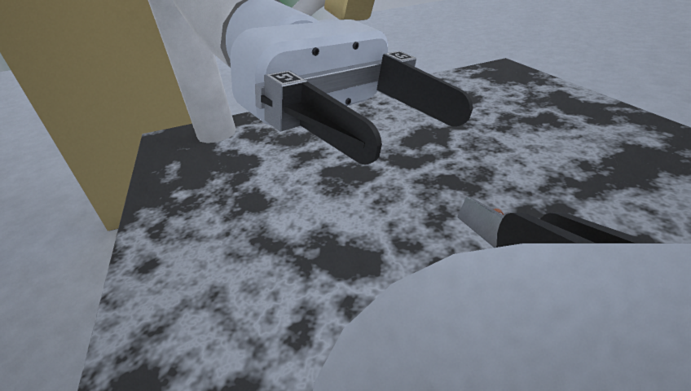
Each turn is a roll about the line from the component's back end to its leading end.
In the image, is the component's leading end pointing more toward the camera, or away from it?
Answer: away
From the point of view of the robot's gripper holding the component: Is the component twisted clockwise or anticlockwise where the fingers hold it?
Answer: clockwise
